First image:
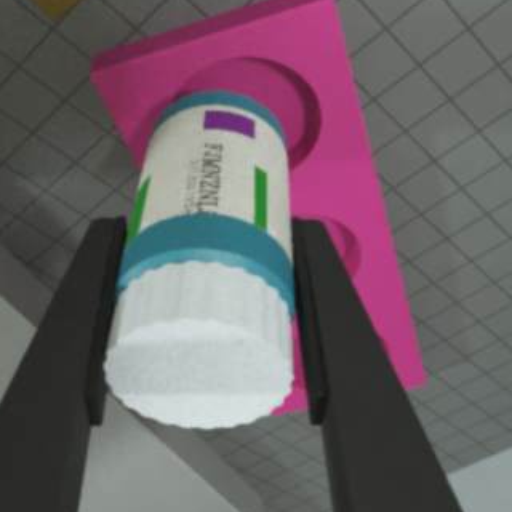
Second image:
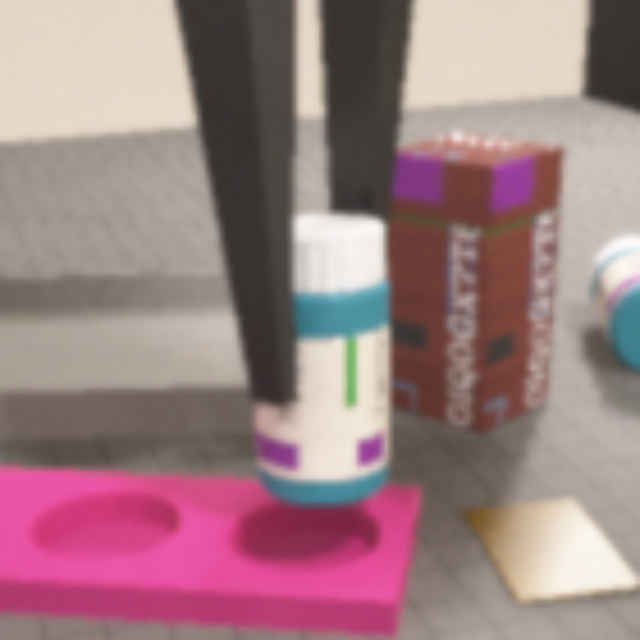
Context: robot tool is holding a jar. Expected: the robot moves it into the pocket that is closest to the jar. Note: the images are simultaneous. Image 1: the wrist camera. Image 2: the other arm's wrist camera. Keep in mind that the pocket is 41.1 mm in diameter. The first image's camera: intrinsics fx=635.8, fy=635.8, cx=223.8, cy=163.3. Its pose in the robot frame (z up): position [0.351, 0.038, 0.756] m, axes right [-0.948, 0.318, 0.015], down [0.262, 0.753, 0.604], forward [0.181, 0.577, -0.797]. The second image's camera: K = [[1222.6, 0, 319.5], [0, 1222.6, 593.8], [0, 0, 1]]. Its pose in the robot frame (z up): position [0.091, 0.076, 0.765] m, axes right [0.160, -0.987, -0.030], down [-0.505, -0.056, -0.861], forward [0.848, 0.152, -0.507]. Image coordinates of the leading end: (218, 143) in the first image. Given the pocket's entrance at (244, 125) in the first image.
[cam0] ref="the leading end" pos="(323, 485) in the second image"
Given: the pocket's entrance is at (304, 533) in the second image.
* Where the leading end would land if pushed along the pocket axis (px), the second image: (324, 524)
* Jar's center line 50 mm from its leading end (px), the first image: (204, 301)
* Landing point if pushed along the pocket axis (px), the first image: (218, 119)
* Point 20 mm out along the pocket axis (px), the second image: (302, 464)

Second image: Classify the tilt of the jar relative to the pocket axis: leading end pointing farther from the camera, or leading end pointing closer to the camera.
Closer
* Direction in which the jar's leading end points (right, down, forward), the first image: [0.05, -0.62, 0.78]
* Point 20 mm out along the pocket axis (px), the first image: (248, 171)

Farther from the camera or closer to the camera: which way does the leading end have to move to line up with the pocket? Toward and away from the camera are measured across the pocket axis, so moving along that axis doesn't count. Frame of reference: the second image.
Closer

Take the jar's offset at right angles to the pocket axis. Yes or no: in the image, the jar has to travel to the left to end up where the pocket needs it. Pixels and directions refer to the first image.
No

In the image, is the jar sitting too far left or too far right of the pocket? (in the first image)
Left
